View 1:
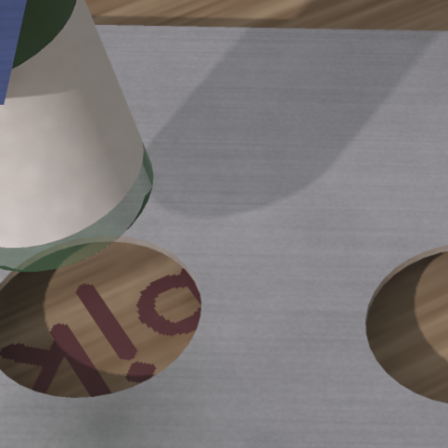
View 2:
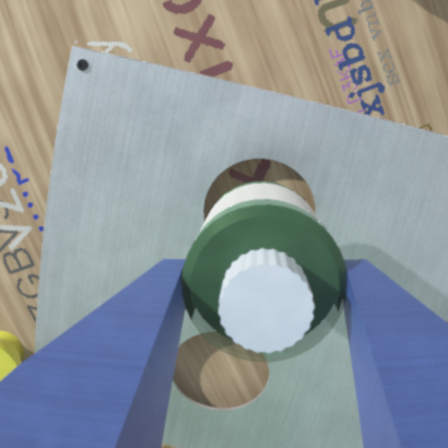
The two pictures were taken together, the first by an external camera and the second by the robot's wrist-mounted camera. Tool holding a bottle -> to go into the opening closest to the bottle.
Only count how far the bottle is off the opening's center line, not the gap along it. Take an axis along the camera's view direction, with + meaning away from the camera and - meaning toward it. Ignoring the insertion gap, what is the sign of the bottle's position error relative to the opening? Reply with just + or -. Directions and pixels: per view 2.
-
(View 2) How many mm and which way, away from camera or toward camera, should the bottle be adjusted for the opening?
1.5 mm away from the camera.
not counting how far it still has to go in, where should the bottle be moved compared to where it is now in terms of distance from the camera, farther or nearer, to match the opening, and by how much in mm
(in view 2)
farther, 1.5 mm
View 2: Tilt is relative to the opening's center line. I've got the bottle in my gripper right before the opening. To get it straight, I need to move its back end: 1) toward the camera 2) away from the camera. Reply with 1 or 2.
2
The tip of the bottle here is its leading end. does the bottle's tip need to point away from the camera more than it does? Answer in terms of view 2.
no
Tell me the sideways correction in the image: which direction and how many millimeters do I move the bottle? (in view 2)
Left, 0.8 mm
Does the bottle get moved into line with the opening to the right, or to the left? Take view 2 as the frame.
left
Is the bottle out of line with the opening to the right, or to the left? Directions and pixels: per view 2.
right
